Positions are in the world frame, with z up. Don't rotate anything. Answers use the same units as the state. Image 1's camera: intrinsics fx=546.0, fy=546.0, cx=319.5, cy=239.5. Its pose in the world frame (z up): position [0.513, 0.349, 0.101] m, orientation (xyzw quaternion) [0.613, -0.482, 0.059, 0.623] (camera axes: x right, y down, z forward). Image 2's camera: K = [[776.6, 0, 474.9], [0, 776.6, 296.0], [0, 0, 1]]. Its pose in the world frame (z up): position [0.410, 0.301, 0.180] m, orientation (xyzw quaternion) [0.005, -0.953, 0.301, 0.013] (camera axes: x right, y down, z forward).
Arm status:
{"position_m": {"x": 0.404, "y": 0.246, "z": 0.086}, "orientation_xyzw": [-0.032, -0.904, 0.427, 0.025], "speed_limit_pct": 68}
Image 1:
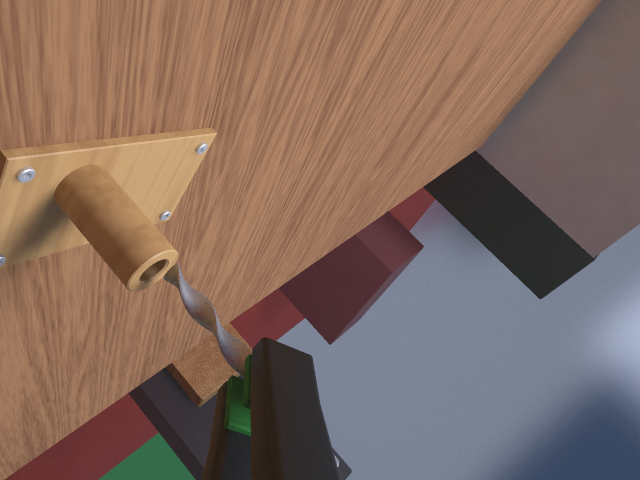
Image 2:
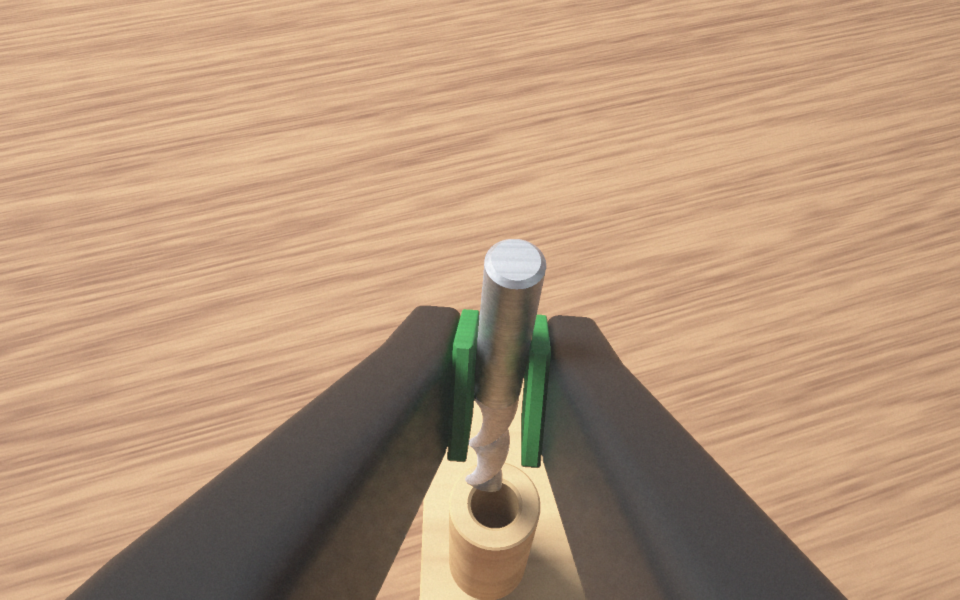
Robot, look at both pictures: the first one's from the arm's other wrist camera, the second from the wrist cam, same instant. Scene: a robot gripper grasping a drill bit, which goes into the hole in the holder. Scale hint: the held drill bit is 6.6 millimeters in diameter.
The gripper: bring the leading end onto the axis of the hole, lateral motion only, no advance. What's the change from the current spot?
{"x": -0.002, "y": 0.003, "z": 0.000}

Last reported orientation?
[-0.032, -0.904, 0.427, 0.025]
